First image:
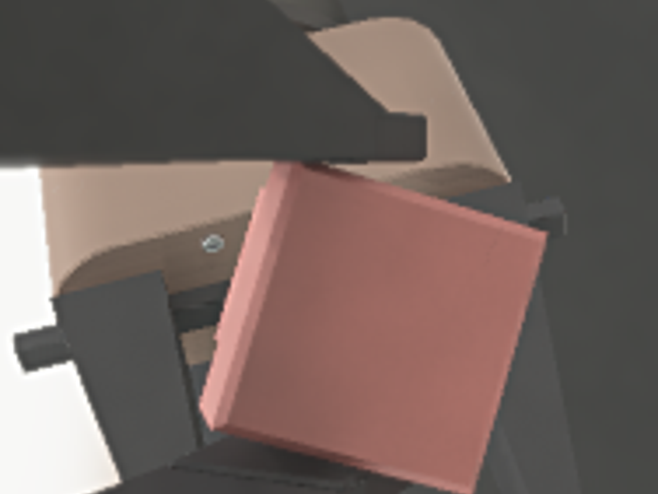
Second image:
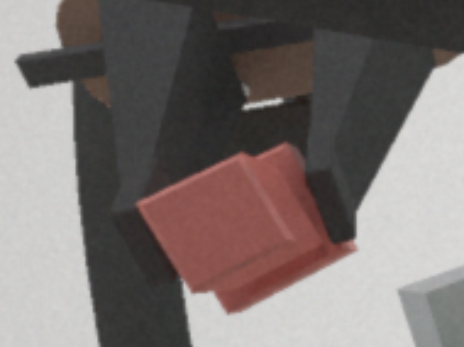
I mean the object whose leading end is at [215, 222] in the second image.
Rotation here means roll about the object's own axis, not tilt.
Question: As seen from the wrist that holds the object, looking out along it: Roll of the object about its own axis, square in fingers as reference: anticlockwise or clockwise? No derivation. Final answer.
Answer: clockwise
